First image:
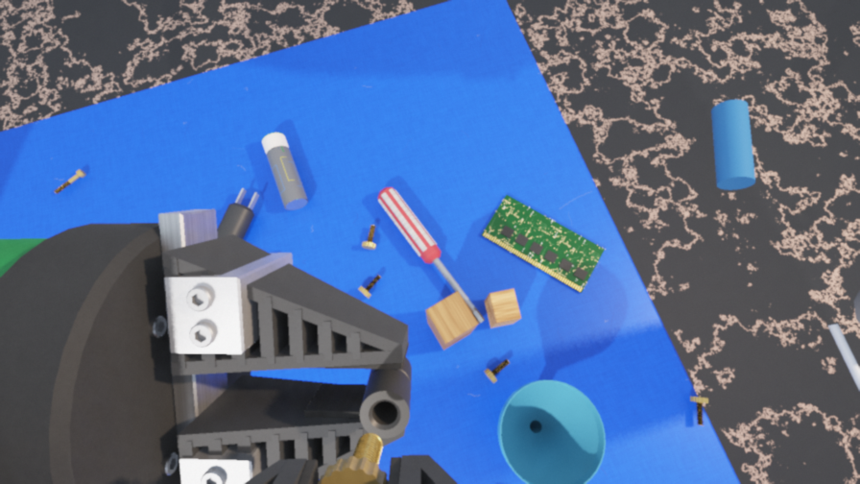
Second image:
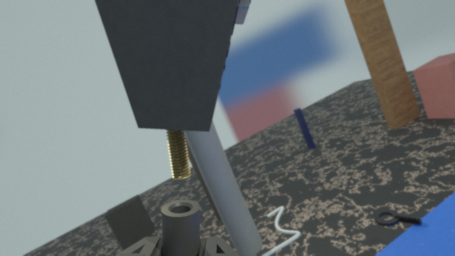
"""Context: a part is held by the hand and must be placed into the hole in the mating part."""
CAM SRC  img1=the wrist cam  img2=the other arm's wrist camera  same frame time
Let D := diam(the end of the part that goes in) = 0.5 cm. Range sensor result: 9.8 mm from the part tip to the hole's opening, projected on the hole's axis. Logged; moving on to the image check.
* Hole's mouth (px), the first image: x=384, y=414
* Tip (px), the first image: x=370, y=445
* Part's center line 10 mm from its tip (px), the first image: x=361, y=472
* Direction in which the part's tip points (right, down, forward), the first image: [0.03, -0.01, 1.00]
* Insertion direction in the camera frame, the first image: [0.00, -0.12, 0.99]
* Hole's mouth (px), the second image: x=180, y=207
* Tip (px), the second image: x=181, y=176
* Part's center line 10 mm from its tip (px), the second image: x=176, y=140
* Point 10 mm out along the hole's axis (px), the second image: x=180, y=173
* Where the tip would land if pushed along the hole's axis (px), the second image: x=182, y=211
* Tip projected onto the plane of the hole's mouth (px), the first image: x=375, y=418
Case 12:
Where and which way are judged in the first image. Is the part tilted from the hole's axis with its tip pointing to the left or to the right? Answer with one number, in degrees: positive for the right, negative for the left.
3
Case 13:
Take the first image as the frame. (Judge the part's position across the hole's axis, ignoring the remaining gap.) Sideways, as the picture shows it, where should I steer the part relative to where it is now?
Further right
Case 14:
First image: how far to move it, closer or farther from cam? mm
closer, 1 mm
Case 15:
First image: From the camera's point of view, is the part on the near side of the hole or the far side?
The far side.
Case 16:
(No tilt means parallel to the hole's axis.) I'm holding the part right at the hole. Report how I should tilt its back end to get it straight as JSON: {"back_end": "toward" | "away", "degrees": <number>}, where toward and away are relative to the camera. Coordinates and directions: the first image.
{"back_end": "away", "degrees": 6}
